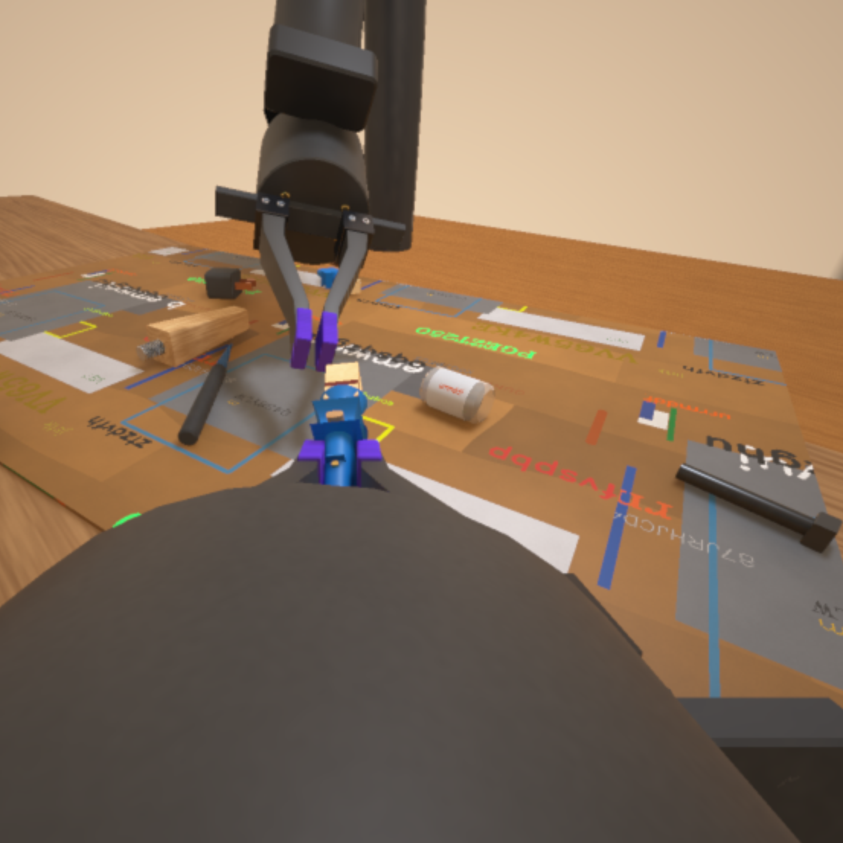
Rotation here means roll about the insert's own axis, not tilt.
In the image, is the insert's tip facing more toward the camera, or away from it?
Away
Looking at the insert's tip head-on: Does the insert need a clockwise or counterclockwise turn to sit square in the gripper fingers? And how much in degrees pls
Counterclockwise, 7.4 deg
